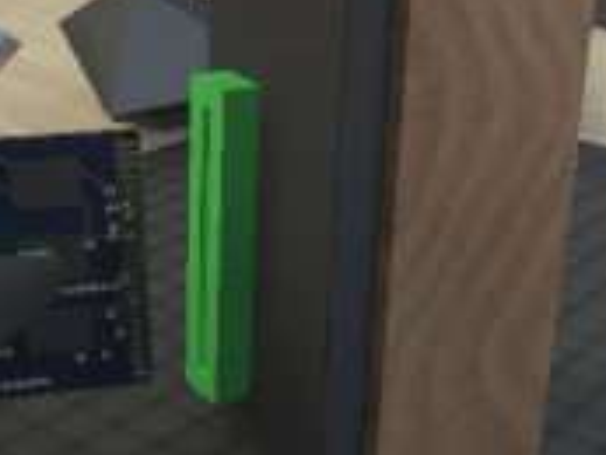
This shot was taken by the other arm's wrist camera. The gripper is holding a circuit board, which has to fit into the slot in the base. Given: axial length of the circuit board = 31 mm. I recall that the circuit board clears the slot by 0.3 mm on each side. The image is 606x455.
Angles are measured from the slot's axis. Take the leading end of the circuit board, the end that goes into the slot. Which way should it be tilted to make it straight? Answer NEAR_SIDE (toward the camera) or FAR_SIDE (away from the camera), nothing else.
FAR_SIDE

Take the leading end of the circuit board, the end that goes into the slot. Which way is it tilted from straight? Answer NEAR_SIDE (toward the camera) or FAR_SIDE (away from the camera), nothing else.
NEAR_SIDE

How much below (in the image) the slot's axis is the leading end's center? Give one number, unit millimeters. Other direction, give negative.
1.1

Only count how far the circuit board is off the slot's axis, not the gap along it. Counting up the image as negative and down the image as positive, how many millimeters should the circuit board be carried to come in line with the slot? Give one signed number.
-1.1 mm

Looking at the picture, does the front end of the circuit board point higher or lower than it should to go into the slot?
lower

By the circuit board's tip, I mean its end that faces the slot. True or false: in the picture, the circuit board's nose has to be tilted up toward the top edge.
True

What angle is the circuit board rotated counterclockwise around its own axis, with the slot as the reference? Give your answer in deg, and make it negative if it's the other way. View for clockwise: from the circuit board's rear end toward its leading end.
-4.6

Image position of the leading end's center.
[146, 261]

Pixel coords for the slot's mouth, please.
[203, 244]

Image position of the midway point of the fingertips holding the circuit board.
[39, 252]

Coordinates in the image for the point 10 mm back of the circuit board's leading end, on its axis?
[87, 266]

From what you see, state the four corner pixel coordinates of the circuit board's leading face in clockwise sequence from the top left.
[138, 130], [139, 134], [153, 380], [152, 375]

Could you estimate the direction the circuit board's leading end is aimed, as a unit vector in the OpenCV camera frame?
[0.98, -0.08, 0.18]

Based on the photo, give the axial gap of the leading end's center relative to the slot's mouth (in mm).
11.0

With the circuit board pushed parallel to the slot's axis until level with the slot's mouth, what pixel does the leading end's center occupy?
[203, 250]

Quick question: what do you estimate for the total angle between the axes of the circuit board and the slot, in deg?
20.7
